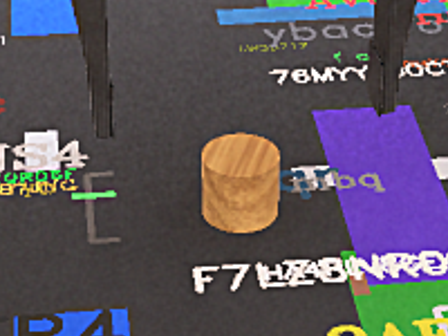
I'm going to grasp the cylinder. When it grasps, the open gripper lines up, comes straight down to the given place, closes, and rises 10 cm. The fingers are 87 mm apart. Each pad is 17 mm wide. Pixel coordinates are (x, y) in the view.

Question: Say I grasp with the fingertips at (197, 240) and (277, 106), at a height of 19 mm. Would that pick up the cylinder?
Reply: Yes.
